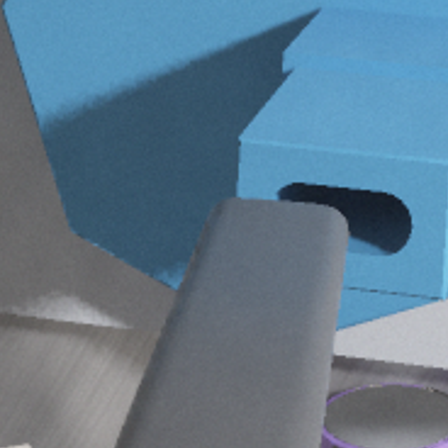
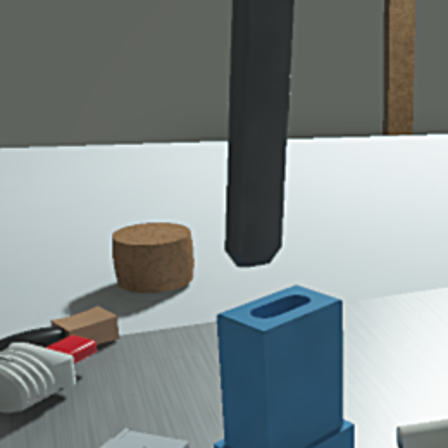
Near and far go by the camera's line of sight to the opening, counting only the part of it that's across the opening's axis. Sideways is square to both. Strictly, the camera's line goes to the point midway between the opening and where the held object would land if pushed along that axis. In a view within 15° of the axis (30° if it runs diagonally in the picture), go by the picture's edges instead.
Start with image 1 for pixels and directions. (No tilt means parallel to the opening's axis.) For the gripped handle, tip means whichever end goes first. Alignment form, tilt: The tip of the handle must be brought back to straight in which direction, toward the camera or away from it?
The tip must be brought back 4° toward the camera.

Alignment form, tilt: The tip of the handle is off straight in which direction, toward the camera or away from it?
The tip is off straight by 4° away from the camera.

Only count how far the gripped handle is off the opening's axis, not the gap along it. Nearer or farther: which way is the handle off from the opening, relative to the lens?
Nearer

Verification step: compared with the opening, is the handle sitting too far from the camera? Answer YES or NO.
NO

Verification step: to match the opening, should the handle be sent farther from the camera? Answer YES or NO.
YES

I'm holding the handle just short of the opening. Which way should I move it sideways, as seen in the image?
Right.

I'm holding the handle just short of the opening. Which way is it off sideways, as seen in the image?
Left.

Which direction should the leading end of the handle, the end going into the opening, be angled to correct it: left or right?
right
